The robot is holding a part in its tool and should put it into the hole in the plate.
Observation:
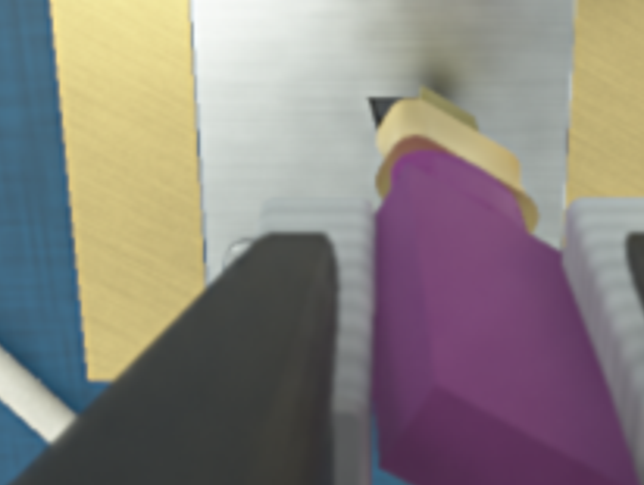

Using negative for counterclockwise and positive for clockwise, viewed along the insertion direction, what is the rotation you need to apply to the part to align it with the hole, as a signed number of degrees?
-31°
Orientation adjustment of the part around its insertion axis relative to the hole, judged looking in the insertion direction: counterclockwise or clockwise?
counterclockwise
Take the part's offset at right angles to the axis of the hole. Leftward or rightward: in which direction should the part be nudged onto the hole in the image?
Leftward
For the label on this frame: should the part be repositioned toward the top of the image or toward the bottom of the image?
Bottom
